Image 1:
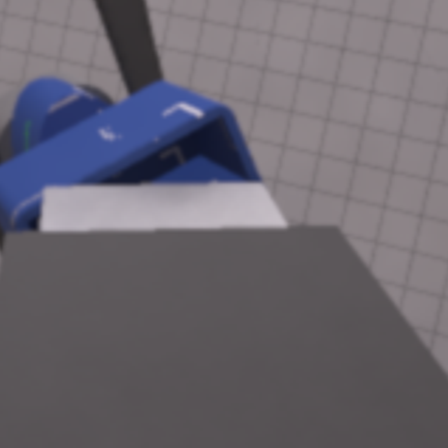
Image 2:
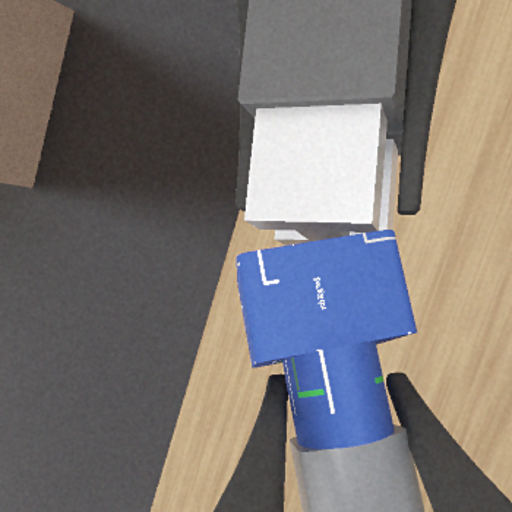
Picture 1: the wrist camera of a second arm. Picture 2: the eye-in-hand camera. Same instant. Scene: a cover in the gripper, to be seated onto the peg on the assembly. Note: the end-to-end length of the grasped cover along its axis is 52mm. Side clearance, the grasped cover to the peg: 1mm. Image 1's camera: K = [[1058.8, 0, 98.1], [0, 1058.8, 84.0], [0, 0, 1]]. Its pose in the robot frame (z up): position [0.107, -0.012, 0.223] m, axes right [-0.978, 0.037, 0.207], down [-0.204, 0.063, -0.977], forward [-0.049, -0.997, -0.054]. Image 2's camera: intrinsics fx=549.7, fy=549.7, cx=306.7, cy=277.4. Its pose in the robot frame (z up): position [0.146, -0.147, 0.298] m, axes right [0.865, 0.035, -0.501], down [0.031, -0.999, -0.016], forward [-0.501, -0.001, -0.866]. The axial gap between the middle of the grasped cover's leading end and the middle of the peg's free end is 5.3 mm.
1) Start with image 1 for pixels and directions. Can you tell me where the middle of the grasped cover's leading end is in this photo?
(170, 261)

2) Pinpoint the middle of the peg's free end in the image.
(153, 287)

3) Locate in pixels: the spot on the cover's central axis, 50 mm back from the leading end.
(63, 171)

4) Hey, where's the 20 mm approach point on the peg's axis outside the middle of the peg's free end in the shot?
(143, 232)

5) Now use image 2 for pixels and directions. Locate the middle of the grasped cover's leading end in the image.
(308, 258)

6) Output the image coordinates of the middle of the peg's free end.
(322, 236)

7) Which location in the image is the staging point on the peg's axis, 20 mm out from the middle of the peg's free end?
(314, 328)

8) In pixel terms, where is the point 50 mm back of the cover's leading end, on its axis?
(356, 500)

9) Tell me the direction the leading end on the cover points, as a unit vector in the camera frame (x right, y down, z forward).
[-0.19, -0.97, 0.17]

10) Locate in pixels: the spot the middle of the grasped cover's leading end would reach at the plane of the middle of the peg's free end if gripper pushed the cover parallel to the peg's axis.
(310, 234)

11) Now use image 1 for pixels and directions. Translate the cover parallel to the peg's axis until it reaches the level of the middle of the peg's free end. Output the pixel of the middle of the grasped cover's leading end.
(174, 277)

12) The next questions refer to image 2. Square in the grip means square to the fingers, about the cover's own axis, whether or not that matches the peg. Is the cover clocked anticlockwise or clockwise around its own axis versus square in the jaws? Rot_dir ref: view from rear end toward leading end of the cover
clockwise

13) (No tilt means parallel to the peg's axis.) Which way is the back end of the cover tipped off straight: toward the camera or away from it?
The back end is tipped toward the camera.

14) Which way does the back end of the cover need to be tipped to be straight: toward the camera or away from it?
The back end needs to be tipped away from the camera.

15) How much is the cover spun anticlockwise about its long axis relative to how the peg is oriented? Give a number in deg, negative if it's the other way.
-24

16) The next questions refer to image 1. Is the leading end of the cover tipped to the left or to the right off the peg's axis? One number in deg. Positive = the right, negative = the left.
16

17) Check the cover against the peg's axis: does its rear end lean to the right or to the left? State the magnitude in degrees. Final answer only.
left, 16 degrees
